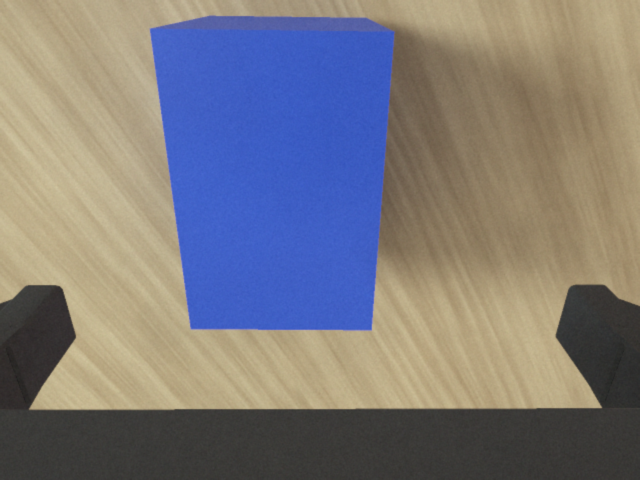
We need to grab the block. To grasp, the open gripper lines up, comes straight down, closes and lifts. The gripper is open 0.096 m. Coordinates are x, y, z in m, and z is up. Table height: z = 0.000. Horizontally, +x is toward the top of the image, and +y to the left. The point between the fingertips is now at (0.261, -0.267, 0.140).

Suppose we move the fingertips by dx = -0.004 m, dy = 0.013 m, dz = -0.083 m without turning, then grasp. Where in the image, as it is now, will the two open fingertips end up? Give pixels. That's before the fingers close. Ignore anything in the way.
(143, 181) and (416, 181)

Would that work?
Yes

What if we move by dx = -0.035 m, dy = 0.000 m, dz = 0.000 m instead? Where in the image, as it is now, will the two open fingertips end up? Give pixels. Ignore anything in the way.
(106, 438) and (525, 437)

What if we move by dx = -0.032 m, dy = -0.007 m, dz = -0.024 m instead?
(164, 356) and (518, 355)
